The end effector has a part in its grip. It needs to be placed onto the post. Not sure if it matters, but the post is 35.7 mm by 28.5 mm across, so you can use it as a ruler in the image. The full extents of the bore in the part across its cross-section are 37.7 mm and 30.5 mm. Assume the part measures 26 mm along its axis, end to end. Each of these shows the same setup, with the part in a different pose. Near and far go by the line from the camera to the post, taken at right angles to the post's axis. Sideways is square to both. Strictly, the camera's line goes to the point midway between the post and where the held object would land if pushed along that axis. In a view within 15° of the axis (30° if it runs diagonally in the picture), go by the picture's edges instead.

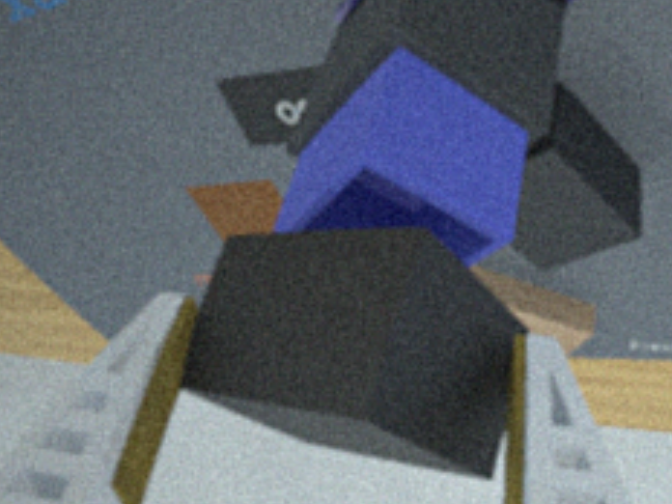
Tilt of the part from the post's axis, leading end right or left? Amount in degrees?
right, 6 deg
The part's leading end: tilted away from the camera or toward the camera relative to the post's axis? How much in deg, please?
toward, 12 deg
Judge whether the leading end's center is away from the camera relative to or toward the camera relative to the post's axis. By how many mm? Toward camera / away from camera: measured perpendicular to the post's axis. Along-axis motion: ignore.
toward, 2 mm
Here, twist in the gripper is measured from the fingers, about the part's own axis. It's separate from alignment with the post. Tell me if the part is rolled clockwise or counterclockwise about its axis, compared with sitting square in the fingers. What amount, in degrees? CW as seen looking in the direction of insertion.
counterclockwise, 33 deg
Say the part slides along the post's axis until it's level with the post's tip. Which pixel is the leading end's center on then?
(387, 241)

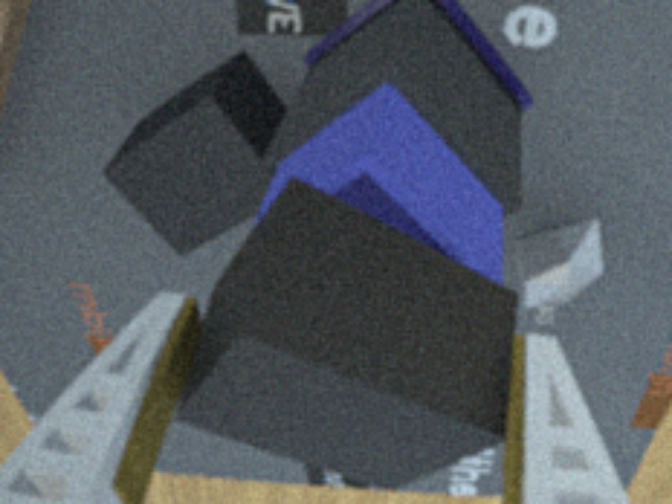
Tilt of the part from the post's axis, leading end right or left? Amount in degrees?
right, 1 deg
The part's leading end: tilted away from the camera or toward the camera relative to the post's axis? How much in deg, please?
toward, 11 deg
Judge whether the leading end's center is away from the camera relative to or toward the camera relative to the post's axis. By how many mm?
toward, 1 mm
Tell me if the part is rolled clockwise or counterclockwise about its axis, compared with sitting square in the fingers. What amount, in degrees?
clockwise, 31 deg
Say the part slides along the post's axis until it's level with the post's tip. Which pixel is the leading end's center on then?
(364, 260)

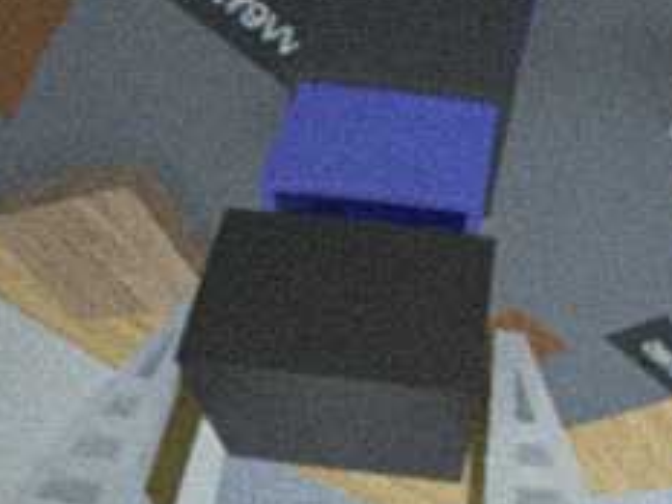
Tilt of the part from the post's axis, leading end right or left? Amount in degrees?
0 deg
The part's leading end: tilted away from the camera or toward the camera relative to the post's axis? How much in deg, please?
0 deg
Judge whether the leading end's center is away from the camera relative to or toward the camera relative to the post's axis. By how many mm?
0 mm
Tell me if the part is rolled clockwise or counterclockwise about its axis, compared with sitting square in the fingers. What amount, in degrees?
0 deg
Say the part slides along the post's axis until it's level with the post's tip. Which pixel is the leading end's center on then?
(369, 249)
